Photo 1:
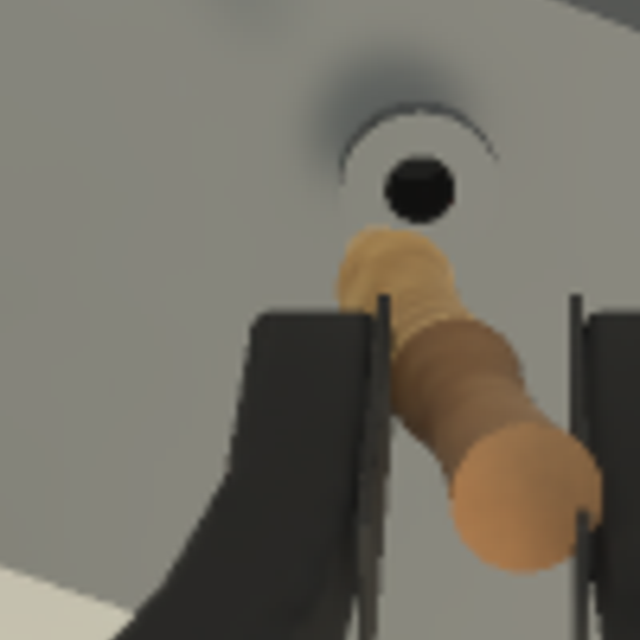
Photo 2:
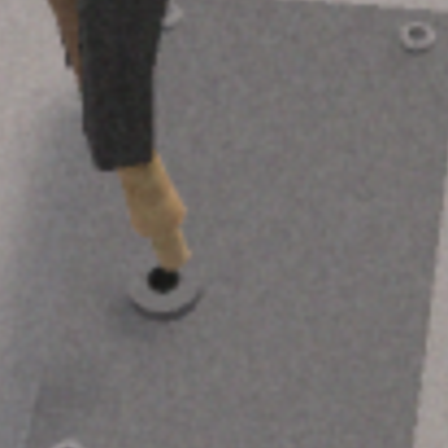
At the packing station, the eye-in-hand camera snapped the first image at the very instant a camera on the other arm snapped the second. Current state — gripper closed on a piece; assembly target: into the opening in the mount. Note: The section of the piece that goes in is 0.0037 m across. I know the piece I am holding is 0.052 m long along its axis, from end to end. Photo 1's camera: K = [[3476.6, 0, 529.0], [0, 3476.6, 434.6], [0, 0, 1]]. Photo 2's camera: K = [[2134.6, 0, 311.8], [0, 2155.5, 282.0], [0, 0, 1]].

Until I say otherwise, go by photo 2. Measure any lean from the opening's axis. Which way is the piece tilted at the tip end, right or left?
Right
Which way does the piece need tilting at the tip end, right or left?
Left
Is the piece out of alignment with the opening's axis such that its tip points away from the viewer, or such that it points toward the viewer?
toward
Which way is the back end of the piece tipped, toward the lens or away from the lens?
Away from the lens
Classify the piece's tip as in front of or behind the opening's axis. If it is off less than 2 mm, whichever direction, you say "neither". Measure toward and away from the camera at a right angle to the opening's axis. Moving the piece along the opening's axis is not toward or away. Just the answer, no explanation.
in front
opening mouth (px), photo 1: [420, 189]
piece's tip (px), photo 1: [377, 258]
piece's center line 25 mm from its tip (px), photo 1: [438, 356]
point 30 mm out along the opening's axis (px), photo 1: [442, 367]
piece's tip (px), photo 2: [173, 257]
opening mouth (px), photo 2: [163, 279]
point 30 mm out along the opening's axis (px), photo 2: [139, 134]
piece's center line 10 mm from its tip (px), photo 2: [154, 206]
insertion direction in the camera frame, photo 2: [0.03, 0.53, 0.84]
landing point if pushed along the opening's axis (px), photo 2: [179, 294]
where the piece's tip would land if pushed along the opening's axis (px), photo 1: [373, 213]
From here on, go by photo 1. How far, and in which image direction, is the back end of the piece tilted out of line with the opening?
6° to the right
